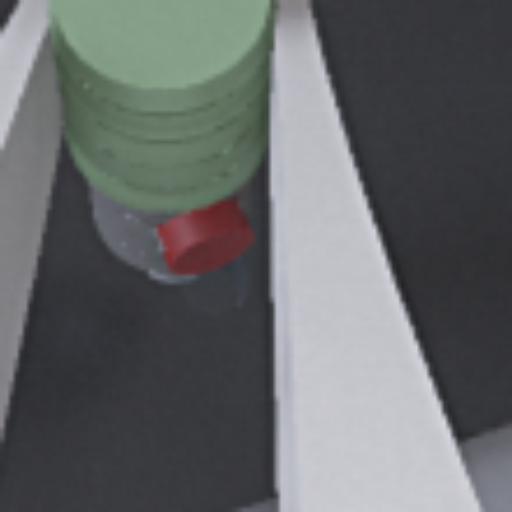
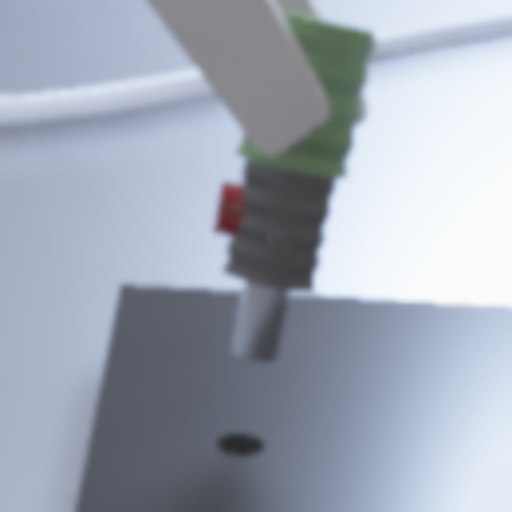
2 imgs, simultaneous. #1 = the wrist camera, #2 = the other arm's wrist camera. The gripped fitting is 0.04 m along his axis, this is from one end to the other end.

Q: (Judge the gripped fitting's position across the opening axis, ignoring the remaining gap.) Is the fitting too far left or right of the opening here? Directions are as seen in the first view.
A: left
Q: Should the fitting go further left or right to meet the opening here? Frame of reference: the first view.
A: right
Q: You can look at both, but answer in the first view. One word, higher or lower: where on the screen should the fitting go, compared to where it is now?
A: higher
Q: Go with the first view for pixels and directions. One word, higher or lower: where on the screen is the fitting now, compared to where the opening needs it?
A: lower
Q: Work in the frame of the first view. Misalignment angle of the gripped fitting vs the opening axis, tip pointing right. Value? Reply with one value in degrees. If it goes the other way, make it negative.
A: +15.7
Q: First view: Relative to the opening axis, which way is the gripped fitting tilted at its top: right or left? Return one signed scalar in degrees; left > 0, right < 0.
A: +15.7
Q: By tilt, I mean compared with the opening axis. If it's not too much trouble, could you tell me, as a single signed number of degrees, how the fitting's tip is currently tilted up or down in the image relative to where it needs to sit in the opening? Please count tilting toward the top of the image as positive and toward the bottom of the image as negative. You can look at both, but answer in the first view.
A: -3.2°
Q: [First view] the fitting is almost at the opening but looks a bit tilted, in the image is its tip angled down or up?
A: its tip is angled down.
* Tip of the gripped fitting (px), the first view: x=174, y=249
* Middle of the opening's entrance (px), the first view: x=213, y=280
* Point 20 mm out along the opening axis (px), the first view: x=286, y=200
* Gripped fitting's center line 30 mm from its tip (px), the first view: x=165, y=73
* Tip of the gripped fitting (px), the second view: x=253, y=356
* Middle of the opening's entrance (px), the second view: x=240, y=444
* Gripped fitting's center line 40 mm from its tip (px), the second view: x=320, y=24
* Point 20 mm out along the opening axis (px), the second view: x=247, y=294
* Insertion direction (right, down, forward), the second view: [-0.05, 0.82, 0.57]
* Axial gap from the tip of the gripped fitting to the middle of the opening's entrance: 9.5 mm
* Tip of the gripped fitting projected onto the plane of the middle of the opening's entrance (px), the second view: x=249, y=424
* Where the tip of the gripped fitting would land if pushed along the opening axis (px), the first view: x=146, y=285
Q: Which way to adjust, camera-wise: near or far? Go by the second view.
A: Near.
